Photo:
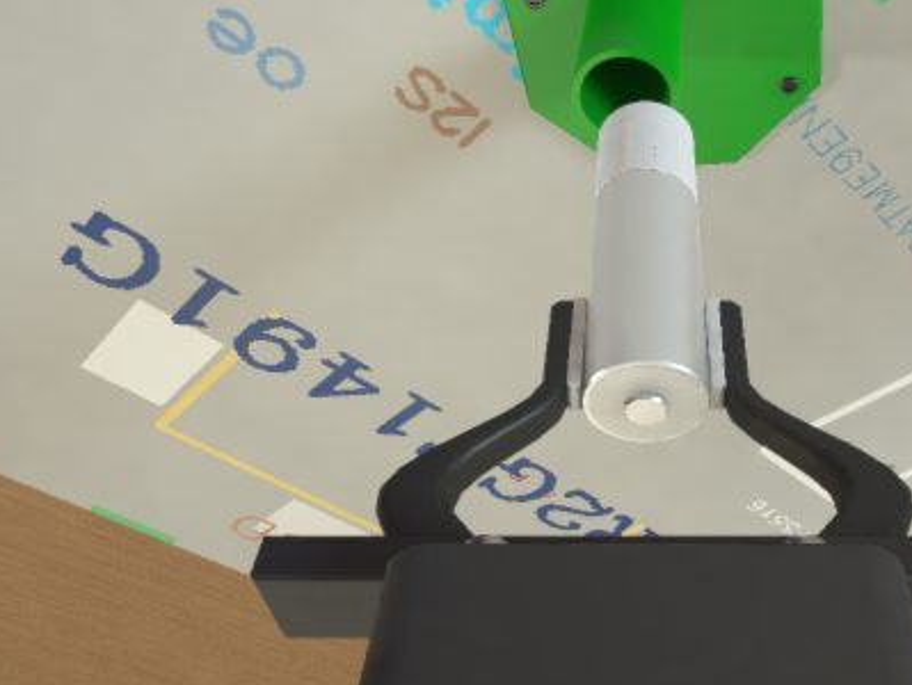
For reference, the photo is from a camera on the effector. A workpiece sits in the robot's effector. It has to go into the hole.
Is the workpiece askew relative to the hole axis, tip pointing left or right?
left

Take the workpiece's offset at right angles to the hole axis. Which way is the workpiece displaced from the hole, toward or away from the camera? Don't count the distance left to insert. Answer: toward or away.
toward

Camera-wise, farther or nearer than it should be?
Nearer
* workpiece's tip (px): (645, 142)
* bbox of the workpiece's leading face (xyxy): [598, 100, 693, 180]
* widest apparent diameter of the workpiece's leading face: 95 px
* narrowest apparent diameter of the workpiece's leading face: 80 px
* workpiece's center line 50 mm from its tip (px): (646, 329)
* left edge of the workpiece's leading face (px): (598, 138)
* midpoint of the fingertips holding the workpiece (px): (646, 309)
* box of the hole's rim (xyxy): [579, 56, 670, 136]
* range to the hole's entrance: 19.0 cm
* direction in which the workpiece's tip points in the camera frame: [0.00, -0.72, 0.69]
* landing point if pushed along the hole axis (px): (649, 93)
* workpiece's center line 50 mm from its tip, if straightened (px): (631, 330)
